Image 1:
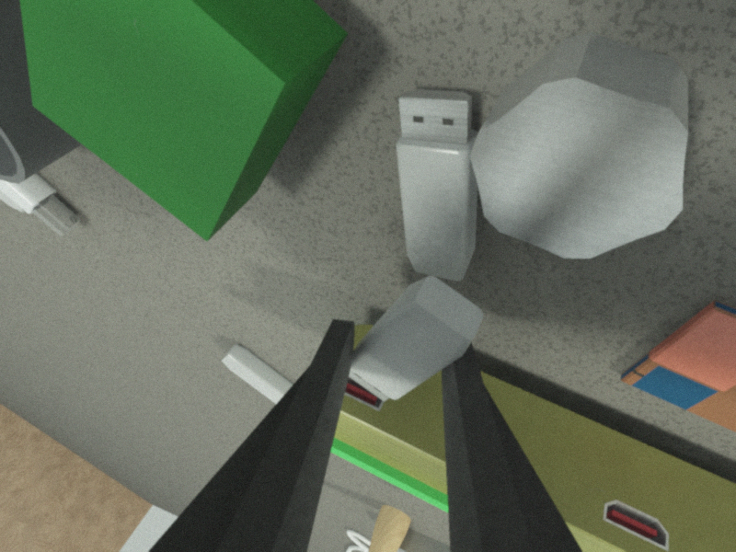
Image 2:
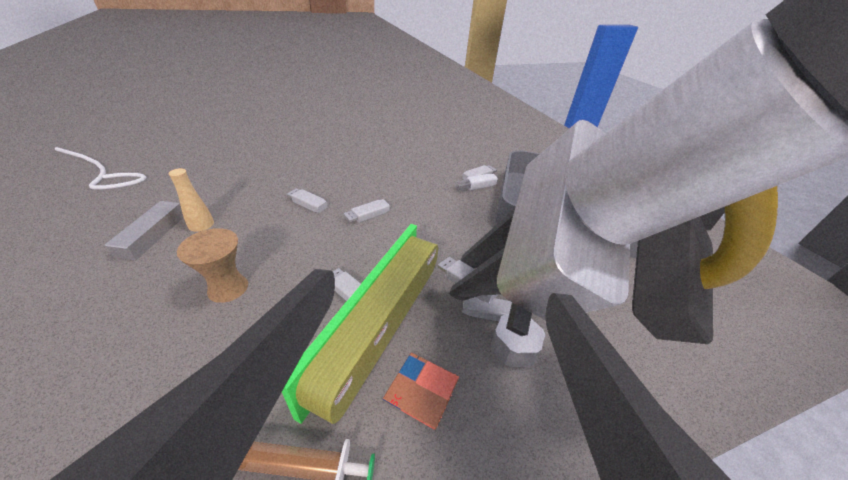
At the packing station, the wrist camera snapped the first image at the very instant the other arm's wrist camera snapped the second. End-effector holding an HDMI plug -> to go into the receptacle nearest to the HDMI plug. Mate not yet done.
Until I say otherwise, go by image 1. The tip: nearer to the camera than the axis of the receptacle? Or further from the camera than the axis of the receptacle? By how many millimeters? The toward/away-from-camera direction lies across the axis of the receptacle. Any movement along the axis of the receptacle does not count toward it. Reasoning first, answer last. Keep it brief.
Image 1: tip at (366, 380), receptacle at (359, 389)
Image 2: tip at (442, 262), receptacle at (431, 257)
Let g be the gap along the axis, d the offset away from image 1's camera, and s the offset to the right in image 1
s ≈ 1.6 mm
In image 1 it looks 2.8 mm out along the axis: 0.43 g + 0.9 d - 0.01 s = 2.8
In image 2 it looks 9.5 mm out along the axis: 0.97 g + 0.21 d - 0.12 s = 9.5
Solving: g = 10.4 mm, d = -1.8 mm
Answer: Nearer, 1.8 mm

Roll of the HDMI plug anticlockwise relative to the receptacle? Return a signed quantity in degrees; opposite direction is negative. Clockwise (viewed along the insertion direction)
-3

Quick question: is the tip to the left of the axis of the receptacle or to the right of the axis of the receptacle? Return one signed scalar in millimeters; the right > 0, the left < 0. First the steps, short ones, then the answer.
Tip at (366, 380), receptacle at (359, 389)
Gap along the axis ≈ 10.3 mm
Pushed straight in, it lands at (363, 396)
Its miss has a component of 5.5 px to the right
Scale that way ≈ 3.41 px/mm
Offset = 5.5 / 3.41 = 1.6 mm
Answer: 1.6

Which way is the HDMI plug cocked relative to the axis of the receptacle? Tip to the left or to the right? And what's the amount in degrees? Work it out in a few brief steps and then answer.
Tip at (366, 380)
30 mm back along its center line: (412, 339)
If it were straight, that would be at (377, 319)
The difference has a component of 37.9 px to the right
At about 4.52 px/mm, that's 37.9 / 4.52 = 8.4 mm
Its tail end leans asin(8.4 / 30) = 16° that way, so its tip points to the left
Answer: Left, 16 degrees

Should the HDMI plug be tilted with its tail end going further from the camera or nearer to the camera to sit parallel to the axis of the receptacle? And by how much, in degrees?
Further, 6 degrees
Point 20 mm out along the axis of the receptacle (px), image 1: (364, 356)
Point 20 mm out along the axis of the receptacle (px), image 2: (455, 266)
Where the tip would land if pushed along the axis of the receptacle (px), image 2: (430, 258)
